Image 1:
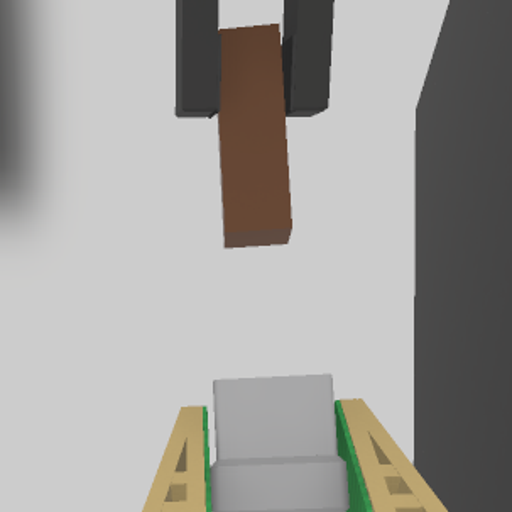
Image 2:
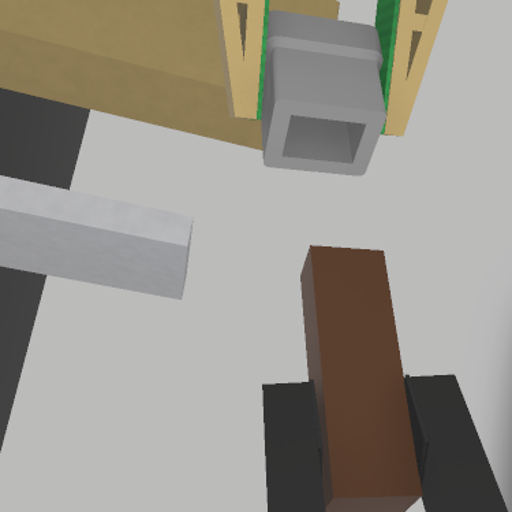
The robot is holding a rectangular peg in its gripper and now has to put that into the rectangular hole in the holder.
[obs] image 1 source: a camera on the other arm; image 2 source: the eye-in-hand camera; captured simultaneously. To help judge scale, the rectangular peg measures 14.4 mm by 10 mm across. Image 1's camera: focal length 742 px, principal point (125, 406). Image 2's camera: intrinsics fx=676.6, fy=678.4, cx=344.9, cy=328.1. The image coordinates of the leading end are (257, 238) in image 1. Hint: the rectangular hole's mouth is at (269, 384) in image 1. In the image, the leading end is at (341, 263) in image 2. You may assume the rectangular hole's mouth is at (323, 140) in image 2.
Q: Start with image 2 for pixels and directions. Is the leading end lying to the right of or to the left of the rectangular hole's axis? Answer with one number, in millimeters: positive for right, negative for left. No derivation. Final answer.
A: 0.8
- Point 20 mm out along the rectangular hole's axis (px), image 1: (263, 294)
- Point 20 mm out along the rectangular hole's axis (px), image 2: (331, 211)
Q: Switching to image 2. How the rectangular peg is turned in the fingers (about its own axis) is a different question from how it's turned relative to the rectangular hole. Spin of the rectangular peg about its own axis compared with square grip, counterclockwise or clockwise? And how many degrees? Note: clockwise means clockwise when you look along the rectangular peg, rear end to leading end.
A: Clockwise, 9°
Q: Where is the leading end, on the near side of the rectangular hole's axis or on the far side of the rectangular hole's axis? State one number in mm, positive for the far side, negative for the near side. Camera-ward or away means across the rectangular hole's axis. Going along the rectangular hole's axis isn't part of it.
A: 0.3
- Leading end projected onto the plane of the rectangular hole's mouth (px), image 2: (326, 141)
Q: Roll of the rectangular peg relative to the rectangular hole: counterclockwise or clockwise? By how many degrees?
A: 0°
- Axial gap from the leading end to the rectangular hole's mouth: 32.9 mm
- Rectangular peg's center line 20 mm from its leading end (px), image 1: (252, 153)
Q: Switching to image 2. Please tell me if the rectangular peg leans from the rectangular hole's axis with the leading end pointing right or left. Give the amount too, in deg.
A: 0°
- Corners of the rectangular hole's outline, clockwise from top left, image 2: (290, 115), (366, 124), (352, 163), (281, 156)
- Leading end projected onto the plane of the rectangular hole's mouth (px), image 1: (265, 385)
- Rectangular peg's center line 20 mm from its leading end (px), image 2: (351, 353)
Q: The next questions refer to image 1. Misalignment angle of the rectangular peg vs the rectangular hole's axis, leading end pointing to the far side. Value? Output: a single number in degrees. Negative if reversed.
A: 0
